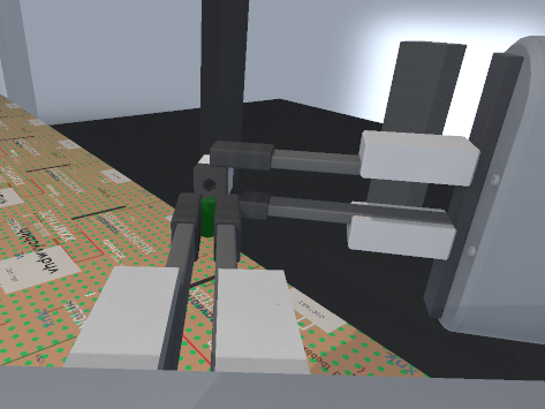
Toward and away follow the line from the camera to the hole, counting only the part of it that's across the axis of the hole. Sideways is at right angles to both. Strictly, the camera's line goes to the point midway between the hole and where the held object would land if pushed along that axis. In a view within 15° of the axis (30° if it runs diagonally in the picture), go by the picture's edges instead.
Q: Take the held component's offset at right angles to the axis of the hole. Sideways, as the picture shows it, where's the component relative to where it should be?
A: Too far right
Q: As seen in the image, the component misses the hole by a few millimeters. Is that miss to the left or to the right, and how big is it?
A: To the right, 4.5 mm
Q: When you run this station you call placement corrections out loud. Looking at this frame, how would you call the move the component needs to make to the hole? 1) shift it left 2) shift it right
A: 1
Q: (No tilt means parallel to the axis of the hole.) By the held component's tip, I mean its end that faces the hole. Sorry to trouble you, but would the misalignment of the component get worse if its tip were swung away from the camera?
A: Yes
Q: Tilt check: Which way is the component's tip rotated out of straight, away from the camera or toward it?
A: The tip is rotated 9° away from the camera.
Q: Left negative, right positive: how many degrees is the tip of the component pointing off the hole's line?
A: -7°
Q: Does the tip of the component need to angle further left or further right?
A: Further right
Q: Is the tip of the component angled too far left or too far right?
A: Too far left
